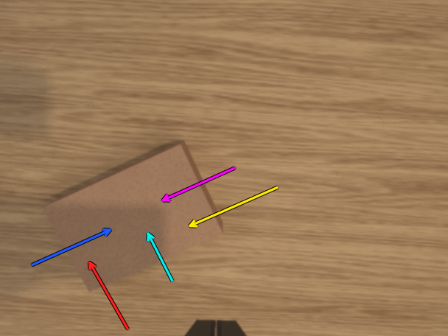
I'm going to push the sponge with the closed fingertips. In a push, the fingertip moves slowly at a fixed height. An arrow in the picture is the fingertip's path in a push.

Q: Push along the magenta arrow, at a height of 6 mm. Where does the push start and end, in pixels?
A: From [234, 168] to [162, 200]

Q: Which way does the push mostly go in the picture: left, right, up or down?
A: left

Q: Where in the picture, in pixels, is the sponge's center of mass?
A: [137, 215]

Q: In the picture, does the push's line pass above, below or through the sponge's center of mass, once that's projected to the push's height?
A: Through it

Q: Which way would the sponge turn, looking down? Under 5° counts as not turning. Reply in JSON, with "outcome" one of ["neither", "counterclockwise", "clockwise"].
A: {"outcome": "neither"}
